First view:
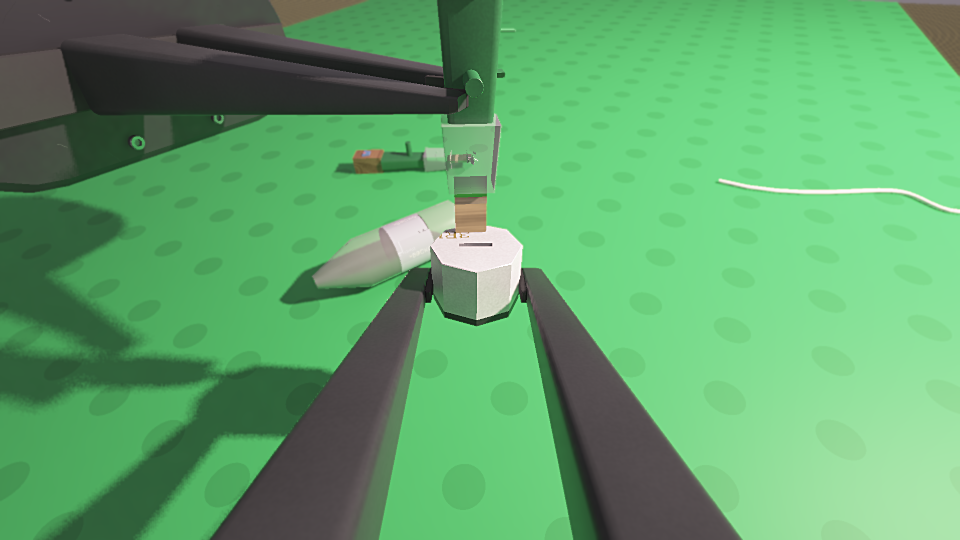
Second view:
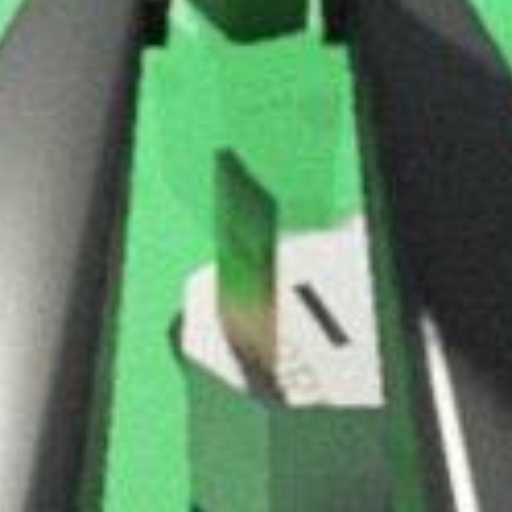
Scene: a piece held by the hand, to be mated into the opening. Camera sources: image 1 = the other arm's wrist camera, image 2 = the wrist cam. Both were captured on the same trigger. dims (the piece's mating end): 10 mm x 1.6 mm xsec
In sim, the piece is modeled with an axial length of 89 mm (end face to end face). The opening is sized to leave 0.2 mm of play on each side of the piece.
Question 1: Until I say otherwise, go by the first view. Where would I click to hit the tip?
[470, 231]

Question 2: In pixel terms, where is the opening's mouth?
[475, 244]

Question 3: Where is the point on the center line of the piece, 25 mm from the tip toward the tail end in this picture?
[470, 156]

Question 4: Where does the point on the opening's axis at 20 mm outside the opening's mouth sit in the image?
[475, 184]

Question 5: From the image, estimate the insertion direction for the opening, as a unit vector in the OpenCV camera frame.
[0.00, 0.82, 0.57]

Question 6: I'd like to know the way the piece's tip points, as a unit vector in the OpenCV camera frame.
[0.00, 0.82, 0.57]

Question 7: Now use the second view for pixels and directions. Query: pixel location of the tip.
[245, 344]

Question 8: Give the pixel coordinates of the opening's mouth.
[321, 314]

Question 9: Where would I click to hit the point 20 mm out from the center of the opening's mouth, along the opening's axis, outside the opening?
[322, 134]

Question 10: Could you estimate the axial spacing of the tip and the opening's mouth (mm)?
0

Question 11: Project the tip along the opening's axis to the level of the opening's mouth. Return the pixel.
[245, 345]

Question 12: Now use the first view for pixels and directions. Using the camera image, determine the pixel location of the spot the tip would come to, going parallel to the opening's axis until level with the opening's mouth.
[470, 231]

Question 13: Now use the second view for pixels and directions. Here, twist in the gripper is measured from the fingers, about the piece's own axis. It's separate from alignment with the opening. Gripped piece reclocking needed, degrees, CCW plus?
-26°

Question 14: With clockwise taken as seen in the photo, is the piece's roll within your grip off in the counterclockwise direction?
Yes

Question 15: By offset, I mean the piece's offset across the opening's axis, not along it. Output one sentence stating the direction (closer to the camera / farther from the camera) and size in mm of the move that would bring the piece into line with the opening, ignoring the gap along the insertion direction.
Move it 5 mm farther from the camera.

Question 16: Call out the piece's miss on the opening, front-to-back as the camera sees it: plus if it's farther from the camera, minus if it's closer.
-5 mm

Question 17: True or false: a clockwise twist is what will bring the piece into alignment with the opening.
True

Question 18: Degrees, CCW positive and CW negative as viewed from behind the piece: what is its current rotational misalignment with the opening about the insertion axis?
4°

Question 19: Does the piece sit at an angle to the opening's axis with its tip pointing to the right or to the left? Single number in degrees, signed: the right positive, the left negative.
0

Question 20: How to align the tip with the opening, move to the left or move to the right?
right

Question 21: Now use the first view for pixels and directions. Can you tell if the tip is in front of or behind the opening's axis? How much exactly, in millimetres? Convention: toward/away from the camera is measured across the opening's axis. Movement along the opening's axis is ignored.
8 mm behind

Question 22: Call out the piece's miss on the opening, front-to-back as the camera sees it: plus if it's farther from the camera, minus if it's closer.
+8 mm
